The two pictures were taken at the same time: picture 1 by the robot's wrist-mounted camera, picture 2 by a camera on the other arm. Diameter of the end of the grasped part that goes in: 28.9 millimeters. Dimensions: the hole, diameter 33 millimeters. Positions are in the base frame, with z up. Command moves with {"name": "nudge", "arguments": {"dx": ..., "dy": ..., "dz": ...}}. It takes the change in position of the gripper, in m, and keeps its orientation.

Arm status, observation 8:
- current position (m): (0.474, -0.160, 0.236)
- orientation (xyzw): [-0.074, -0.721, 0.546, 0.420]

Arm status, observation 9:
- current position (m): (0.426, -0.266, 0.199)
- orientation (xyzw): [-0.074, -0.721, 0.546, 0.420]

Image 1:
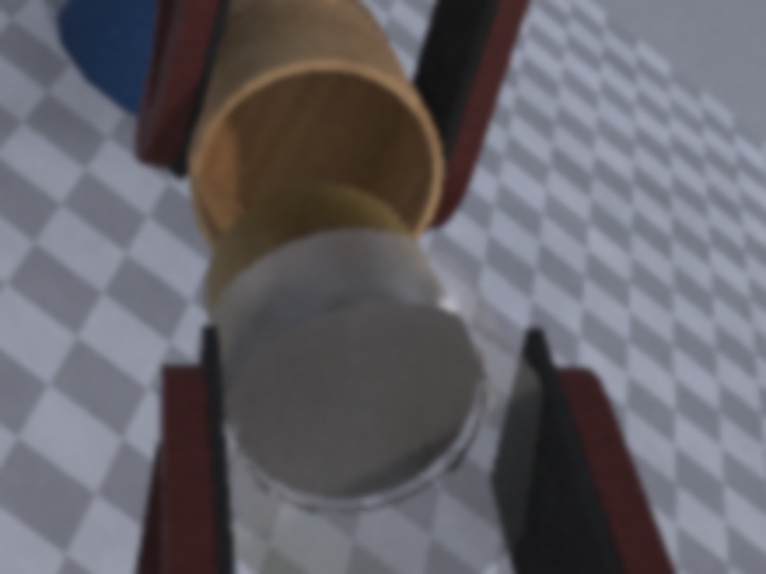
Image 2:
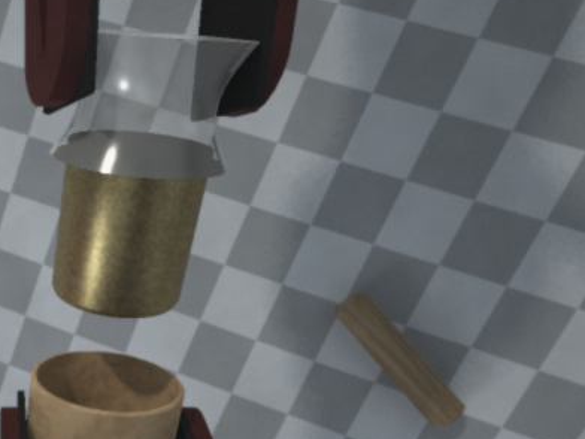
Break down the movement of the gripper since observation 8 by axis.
(-0.048, -0.106, -0.037)
